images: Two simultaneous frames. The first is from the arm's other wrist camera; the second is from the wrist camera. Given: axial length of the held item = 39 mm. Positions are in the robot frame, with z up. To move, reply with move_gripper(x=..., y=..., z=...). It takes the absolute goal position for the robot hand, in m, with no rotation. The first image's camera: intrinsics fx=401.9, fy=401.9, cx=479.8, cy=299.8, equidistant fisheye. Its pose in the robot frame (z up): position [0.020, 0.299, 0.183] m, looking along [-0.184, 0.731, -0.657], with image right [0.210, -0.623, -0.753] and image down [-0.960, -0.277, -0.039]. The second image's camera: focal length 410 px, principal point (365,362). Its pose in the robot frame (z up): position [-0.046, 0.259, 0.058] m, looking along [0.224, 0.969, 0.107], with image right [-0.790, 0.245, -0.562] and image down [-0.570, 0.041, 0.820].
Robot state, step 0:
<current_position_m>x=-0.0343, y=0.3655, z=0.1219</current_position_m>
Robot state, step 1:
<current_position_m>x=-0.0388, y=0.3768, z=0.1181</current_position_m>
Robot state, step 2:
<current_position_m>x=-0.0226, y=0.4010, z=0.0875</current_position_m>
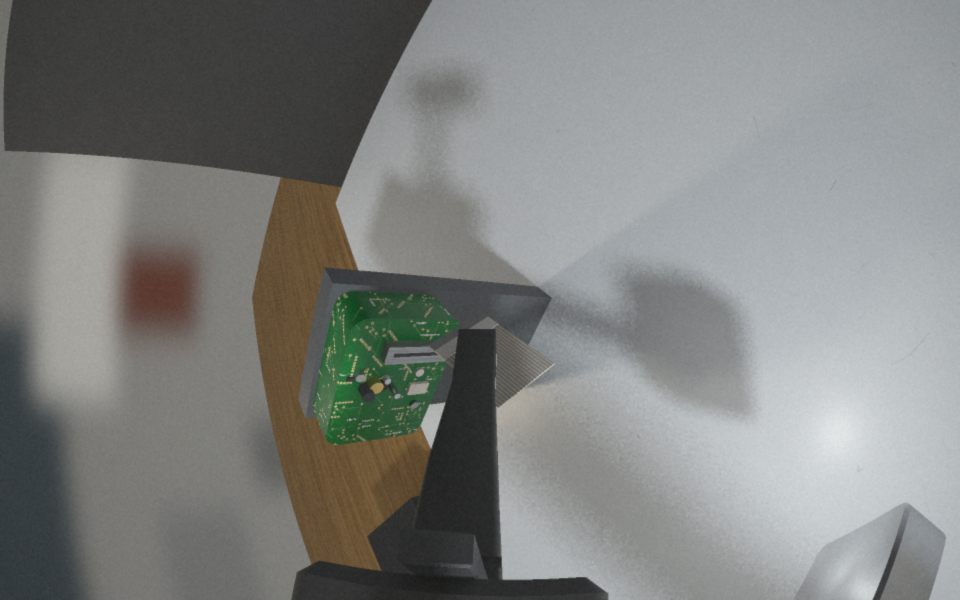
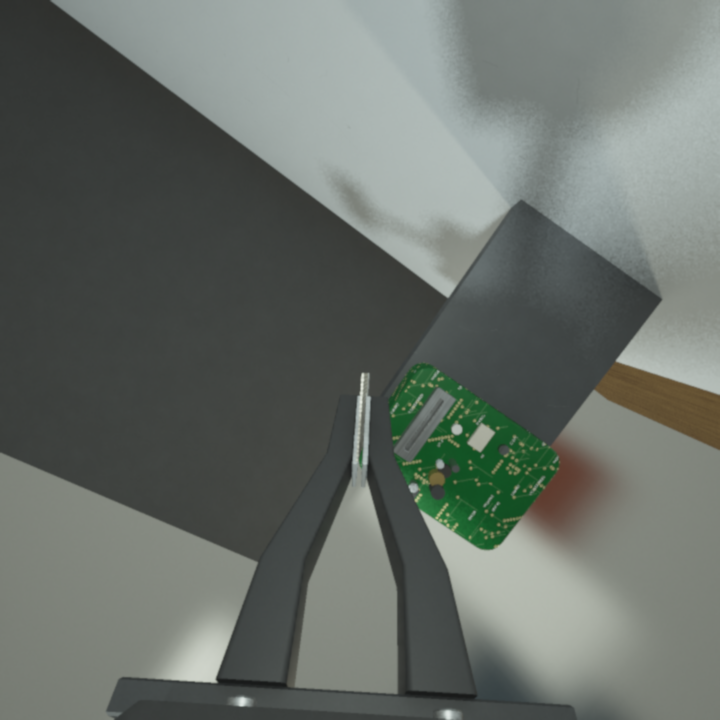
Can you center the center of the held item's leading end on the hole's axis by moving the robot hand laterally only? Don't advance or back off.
move_gripper(x=-0.0490, y=0.4082, z=0.0841)
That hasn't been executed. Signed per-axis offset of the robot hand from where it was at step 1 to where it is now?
x=0.0162, y=0.0242, z=-0.0306
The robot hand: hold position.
move_gripper(x=-0.0226, y=0.4010, z=0.0875)
